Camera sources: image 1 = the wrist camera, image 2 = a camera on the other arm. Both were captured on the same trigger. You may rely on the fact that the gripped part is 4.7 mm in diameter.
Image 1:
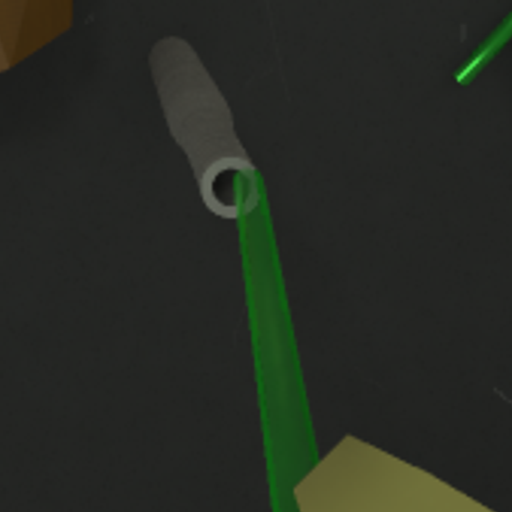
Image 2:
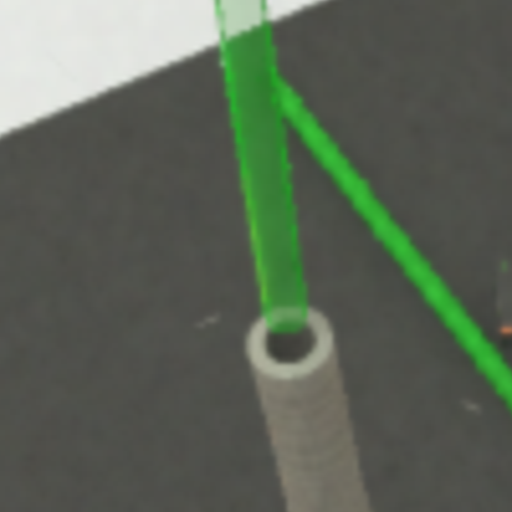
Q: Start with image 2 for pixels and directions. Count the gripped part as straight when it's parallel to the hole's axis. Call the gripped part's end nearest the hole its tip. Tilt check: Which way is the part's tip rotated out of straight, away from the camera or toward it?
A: The tip is rotated 6° away from the camera.
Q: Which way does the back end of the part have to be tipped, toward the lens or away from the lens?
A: Away from the lens
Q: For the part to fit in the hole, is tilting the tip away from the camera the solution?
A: No
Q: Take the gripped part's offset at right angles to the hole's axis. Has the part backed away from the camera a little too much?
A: Yes
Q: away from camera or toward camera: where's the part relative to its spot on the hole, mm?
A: away from camera, 2.7 mm
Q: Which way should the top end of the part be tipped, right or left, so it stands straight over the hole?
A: It should be tipped left.
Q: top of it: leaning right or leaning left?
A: right
